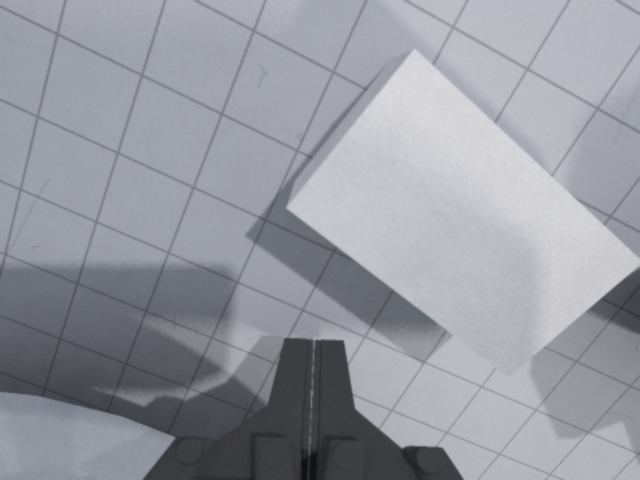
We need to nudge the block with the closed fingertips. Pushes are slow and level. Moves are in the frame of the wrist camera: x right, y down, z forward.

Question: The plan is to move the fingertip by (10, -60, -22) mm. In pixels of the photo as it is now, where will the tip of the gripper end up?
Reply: (360, 82)

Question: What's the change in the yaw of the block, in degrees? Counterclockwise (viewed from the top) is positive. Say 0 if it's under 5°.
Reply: -44
